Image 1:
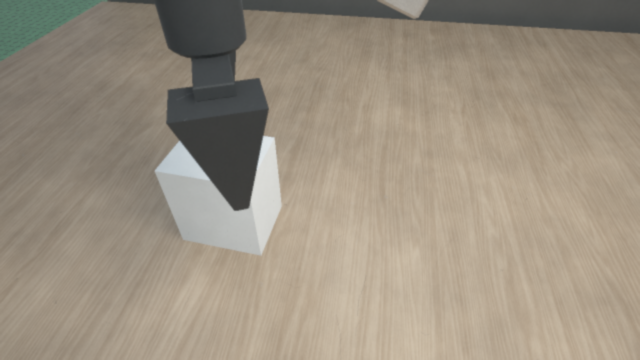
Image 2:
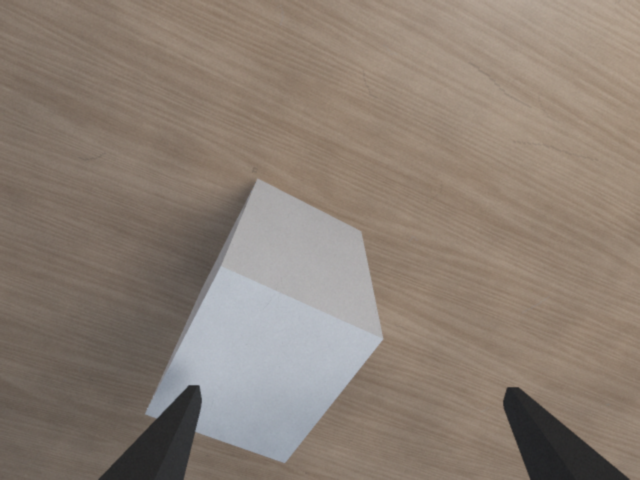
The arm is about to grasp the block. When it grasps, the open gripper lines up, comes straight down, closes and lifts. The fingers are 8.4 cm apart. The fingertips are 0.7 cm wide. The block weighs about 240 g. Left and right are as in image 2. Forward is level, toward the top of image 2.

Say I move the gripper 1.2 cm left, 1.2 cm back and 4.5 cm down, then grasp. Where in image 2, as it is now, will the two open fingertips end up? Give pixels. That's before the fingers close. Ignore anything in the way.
[203, 325] and [421, 327]

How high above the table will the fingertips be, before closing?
4.7 cm

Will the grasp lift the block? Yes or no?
No
